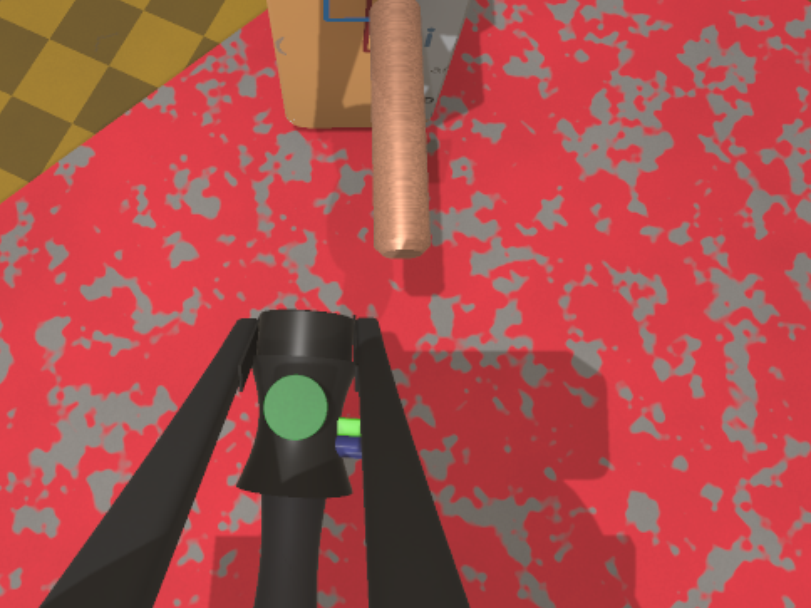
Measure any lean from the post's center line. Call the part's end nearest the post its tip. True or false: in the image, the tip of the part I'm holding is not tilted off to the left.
True

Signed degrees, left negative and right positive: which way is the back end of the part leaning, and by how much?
-4°

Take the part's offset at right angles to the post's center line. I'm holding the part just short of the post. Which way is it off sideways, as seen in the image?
Left.

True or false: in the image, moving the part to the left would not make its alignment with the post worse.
False

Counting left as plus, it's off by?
19.6 mm

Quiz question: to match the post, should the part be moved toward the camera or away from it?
Toward it

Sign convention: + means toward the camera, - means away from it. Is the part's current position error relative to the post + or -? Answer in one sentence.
The error is -.
